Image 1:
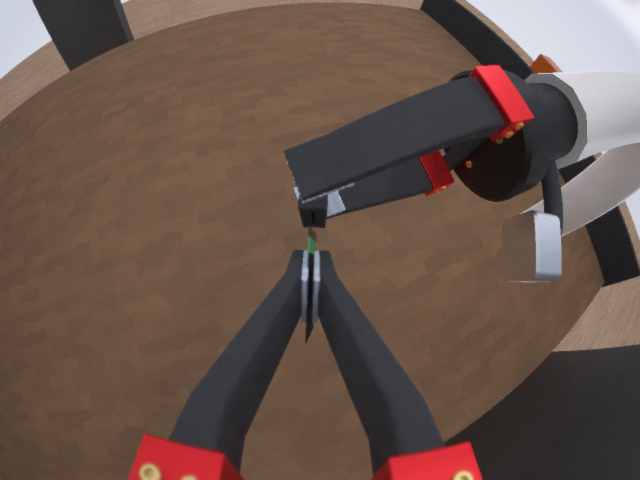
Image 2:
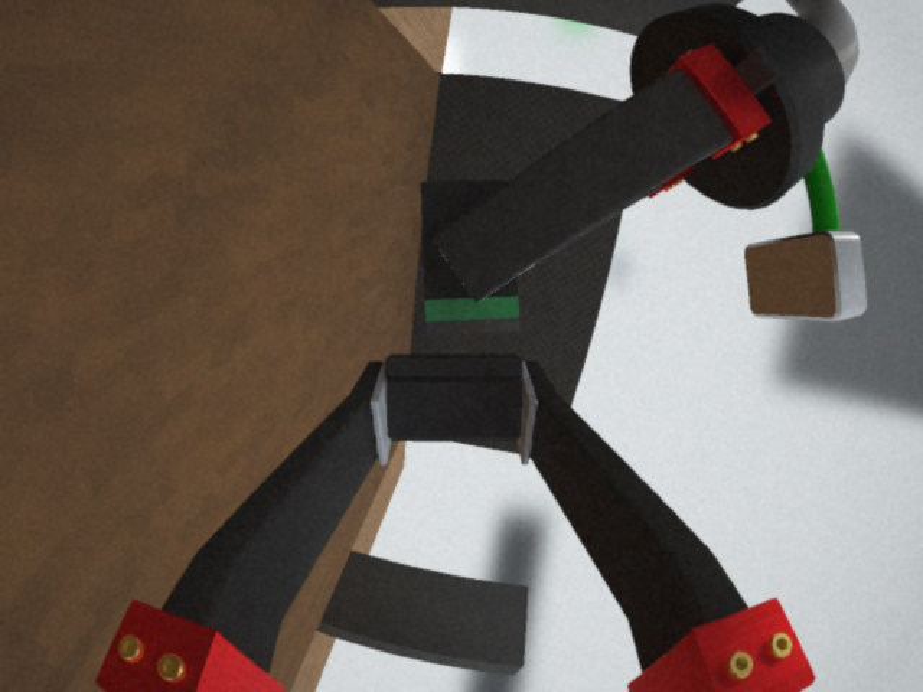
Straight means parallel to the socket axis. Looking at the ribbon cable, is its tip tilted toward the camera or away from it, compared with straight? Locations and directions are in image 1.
toward

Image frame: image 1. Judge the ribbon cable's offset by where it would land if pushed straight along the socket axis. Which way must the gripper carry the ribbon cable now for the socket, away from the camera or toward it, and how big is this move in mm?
Away from the camera, 5.7 mm.
